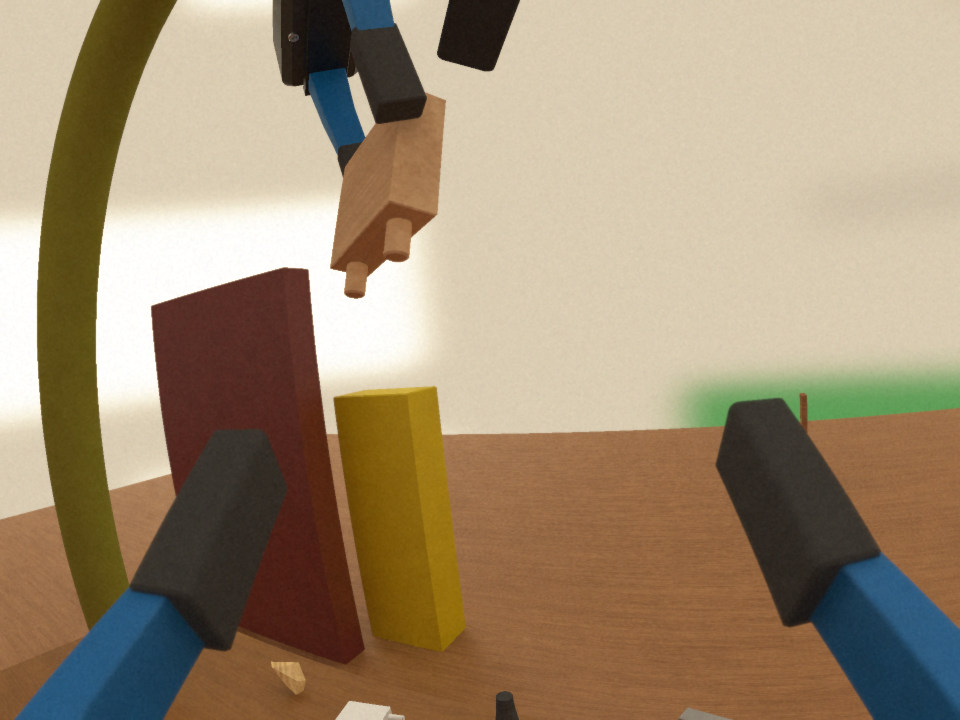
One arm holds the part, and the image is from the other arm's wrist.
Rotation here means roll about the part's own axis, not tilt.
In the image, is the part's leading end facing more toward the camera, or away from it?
Toward

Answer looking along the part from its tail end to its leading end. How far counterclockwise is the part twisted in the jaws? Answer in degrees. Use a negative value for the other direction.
16

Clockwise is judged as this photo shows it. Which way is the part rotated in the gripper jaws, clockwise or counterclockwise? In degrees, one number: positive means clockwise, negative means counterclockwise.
16
